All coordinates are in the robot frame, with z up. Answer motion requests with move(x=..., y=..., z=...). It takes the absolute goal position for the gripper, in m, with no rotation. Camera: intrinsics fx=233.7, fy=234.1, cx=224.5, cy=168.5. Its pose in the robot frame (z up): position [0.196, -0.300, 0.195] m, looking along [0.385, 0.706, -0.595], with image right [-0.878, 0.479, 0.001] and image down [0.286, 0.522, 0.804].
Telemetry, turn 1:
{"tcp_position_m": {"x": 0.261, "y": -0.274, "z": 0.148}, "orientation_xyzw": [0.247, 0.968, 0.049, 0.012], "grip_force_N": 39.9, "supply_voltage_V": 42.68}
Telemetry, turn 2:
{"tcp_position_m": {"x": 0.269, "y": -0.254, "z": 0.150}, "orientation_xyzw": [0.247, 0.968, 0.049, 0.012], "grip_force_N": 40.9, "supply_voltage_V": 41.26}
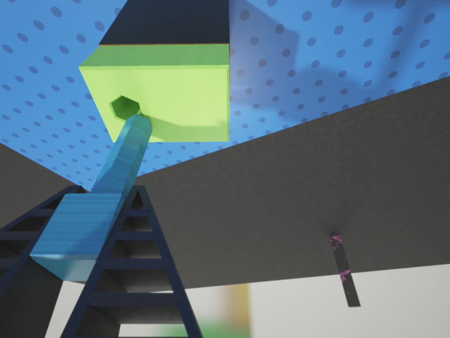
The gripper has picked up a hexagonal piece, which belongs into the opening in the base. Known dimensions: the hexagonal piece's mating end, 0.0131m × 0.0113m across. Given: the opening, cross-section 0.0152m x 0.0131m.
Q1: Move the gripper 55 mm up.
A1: move(x=0.269, y=-0.254, z=0.205)
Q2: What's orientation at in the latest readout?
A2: [0.247, 0.968, 0.049, 0.012]
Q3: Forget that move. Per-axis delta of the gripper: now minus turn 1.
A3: {"x": 0.008, "y": 0.020, "z": 0.002}
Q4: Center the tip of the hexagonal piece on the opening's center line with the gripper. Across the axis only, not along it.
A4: move(x=0.270, y=-0.263, z=0.149)
